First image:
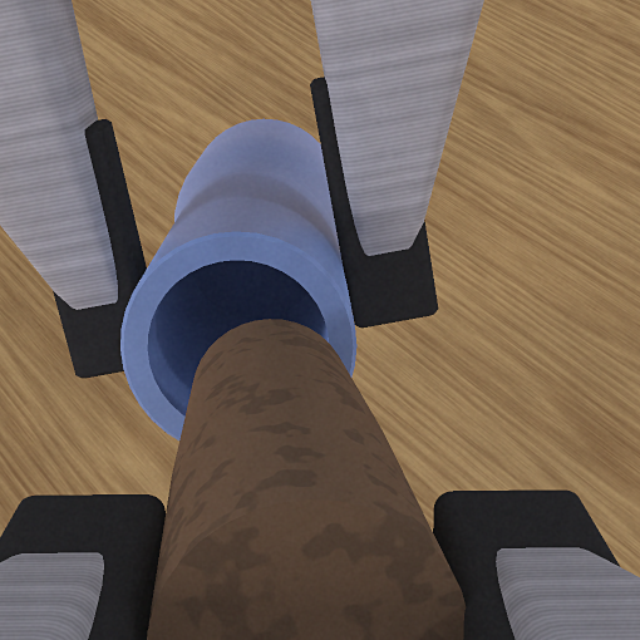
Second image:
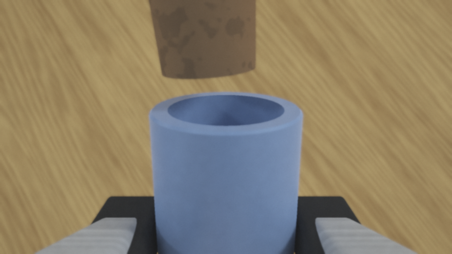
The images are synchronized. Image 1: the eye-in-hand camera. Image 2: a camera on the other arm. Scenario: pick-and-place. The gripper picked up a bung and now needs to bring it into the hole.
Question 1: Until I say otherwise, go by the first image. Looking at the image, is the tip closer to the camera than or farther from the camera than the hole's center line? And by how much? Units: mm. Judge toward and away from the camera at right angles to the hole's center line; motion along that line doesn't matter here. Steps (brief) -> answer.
The first image: tip at (270, 394), hole at (238, 348)
The second image: tip at (209, 69), hole at (226, 108)
Let g be the gap along the axis, d the offset away from the first image's camera, and s the offset to the right in the first image
s ≈ 3.6 mm
In the first image it looks 3.8 mm out along the axis: 0.3 g + 0.95 d - 0.05 s = 3.8
In the second image it looks 6.2 mm out along the axis: 0.97 g + 0.25 d + 0.08 s = 6.2
Solving: g = 5.5 mm, d = 2.5 mm
=> Farther, 2.5 mm

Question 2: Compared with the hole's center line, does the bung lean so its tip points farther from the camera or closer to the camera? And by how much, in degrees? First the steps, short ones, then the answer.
If it were straight, the bung would be seen about 20° from end-on
It's seen about 20° from end-on
Its rear end leans 20 - 20 = 0°
=> 0°

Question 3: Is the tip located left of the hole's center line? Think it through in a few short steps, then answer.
Tip at (270, 394), hole at (238, 348)
Gap along the axis ≈ 5.4 mm
Pushed straight in, it lands at (271, 376)
Its miss has a component of 36.3 px right
Scale that way ≈ 9.95 px/mm
Offset = 36.3 / 9.95 = 3.6 mm
=> No

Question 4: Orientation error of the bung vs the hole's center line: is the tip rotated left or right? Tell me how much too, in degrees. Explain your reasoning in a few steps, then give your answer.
Tip at (270, 394)
30 mm back along its center line: (293, 541)
If it were straight, that would be at (260, 545)
The difference has a component of 31.8 px right
At about 14.61 px/mm, that's 31.8 / 14.61 = 2.2 mm
Its rear end leans asin(2.2 / 30) = 4° that way, so its tip points left
=> Left, 4°
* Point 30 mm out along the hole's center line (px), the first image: (217, 473)
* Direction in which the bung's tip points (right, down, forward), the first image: [-0.08, -0.25, 0.97]
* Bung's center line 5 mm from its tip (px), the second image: (206, 38)
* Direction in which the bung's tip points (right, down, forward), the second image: [0.07, 0.95, 0.30]
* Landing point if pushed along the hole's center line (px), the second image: (209, 102)

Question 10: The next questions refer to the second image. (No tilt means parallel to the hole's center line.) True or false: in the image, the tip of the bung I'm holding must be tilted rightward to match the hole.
False

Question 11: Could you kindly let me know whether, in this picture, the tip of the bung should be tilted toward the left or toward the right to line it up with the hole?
The tip should be tilted toward the left.
